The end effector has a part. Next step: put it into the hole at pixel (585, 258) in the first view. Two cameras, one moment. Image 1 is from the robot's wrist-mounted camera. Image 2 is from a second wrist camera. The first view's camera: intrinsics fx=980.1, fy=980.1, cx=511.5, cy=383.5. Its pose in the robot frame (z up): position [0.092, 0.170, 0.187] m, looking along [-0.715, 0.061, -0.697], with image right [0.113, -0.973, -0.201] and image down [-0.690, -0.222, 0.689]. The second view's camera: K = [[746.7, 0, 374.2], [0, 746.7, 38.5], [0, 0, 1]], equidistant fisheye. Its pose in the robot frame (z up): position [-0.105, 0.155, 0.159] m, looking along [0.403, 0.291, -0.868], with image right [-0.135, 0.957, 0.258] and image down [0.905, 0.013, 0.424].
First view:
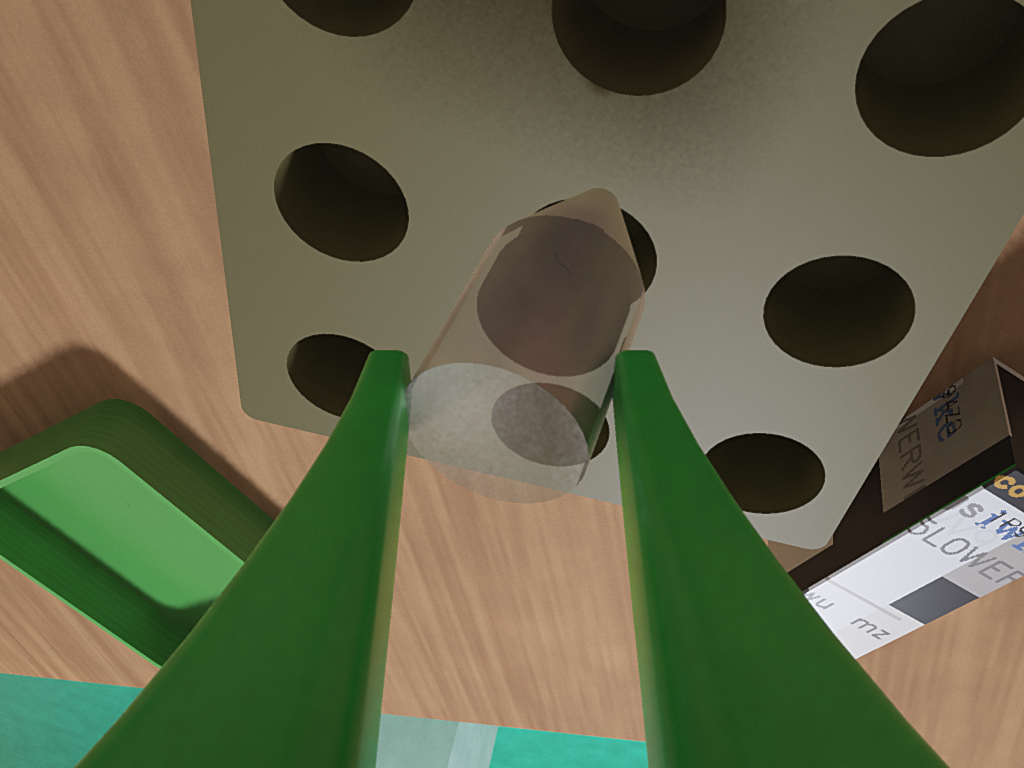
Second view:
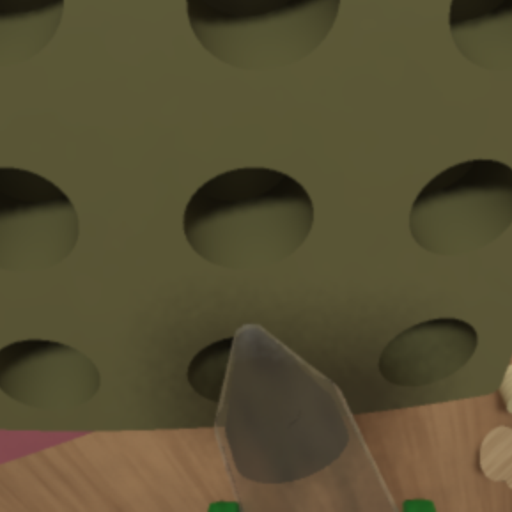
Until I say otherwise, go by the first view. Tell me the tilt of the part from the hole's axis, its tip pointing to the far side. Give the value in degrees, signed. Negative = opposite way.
-1
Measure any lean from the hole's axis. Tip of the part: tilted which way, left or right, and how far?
7° to the right
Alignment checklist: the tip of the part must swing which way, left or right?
left
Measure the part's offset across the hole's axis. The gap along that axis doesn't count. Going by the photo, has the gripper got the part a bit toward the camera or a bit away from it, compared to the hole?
A bit toward the camera, 19.6 mm.
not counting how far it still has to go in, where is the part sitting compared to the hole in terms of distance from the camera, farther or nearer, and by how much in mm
nearer, 19.6 mm
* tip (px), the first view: (600, 204)
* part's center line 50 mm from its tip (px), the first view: (495, 432)
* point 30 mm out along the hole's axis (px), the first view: (556, 374)
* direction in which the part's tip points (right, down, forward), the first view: [0.31, -0.67, 0.68]
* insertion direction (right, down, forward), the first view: [0.20, -0.69, 0.70]
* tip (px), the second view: (249, 334)
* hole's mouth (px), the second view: (249, 221)
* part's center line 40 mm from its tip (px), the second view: (314, 504)
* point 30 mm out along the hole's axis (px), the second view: (273, 337)
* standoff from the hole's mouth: 11.2 mm
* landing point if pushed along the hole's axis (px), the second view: (242, 294)
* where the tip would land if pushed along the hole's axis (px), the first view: (609, 165)
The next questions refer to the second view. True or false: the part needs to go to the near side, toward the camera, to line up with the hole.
True
